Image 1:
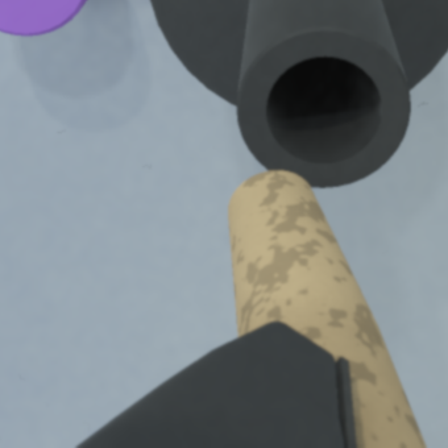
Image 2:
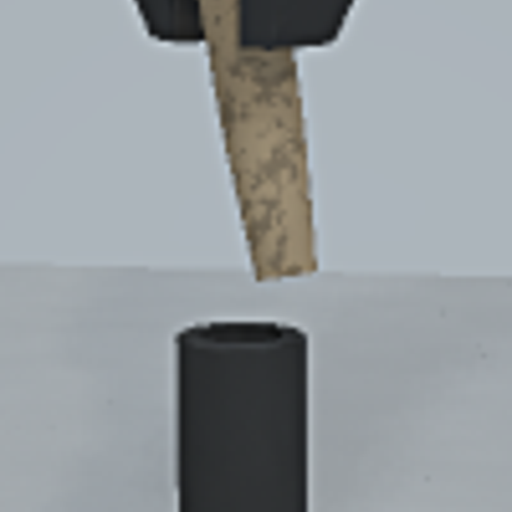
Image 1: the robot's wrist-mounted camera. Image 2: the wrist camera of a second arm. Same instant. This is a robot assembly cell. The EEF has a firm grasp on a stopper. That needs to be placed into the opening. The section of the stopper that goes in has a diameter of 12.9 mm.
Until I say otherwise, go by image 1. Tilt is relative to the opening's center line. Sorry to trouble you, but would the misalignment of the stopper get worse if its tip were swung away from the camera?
No
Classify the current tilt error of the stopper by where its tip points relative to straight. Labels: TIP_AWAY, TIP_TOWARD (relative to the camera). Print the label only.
TIP_TOWARD
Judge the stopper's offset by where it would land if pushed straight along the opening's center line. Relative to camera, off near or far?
Far
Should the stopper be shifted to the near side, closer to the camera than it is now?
Yes
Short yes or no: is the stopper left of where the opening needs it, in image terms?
Yes
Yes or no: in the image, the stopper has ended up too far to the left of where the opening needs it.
Yes
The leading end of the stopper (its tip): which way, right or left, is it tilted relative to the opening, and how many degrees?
Left, 9.6°
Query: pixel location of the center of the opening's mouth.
(324, 111)
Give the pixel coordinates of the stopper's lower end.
(271, 208)
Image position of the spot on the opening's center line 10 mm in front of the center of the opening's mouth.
(327, 147)
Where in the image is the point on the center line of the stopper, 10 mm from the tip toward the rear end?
(287, 263)
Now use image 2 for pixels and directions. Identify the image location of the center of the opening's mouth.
(240, 334)
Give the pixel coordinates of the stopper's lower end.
(286, 275)
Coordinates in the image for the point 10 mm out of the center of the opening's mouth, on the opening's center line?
(240, 270)
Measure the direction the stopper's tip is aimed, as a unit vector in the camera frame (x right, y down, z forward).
[0.16, 0.98, 0.09]
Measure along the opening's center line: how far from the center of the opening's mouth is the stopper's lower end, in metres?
0.0078 m
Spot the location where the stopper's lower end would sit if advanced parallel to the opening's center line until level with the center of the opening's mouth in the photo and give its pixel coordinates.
(286, 324)
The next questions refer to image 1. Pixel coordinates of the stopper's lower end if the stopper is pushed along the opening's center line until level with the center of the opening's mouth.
(272, 176)
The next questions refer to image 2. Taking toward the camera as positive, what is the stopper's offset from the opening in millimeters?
-7.2 mm
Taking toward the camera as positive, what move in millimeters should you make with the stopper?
7.2 mm
